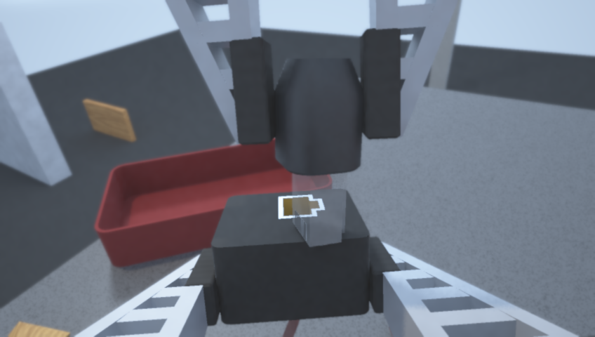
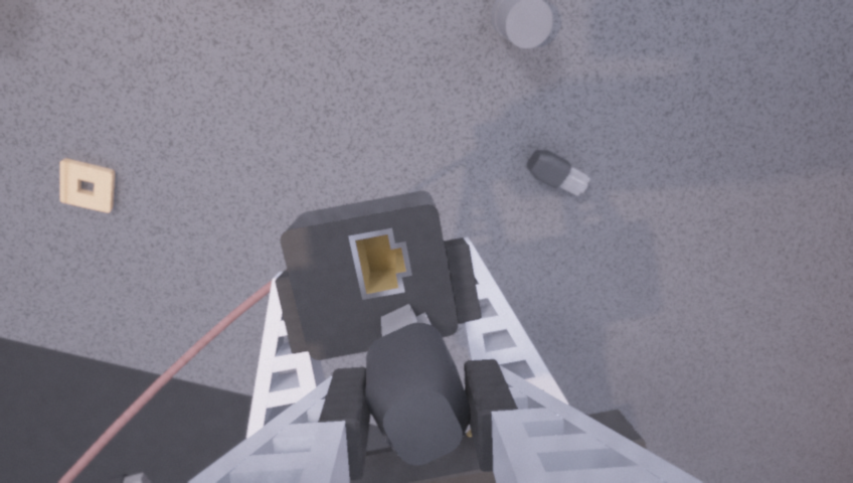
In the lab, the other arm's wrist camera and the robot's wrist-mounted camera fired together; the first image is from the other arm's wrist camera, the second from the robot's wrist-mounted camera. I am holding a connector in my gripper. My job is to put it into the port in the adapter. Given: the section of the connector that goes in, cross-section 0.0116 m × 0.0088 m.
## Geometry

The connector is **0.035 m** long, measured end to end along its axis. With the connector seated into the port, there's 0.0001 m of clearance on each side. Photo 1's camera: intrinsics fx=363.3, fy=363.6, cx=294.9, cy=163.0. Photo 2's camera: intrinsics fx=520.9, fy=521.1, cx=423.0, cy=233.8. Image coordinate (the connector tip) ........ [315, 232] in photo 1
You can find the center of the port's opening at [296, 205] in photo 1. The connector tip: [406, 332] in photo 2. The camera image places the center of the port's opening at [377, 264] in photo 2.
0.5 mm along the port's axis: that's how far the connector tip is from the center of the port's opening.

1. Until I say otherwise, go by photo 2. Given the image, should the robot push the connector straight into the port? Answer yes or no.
No. Swing the connector's rear end 3 deg left, pivoting on its tip. Twist it 14 deg clockwise, as seen from its rear end. Shift the connector 6.6 mm left and 15.0 mm closer to the camera. Then push it straight in.

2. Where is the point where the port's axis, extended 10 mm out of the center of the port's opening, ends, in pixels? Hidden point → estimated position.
[375, 279]

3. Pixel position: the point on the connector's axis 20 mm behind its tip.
[414, 379]

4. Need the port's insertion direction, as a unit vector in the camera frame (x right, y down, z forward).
[-0.05, -0.23, 0.97]

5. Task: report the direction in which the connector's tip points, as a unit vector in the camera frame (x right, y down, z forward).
[-0.10, -0.23, 0.97]

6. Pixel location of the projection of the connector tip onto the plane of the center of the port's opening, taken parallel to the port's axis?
[406, 331]

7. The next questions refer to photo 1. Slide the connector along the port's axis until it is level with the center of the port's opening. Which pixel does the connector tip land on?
[315, 234]

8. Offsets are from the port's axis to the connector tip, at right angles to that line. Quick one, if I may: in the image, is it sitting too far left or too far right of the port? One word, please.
right

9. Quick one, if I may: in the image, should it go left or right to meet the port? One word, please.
left
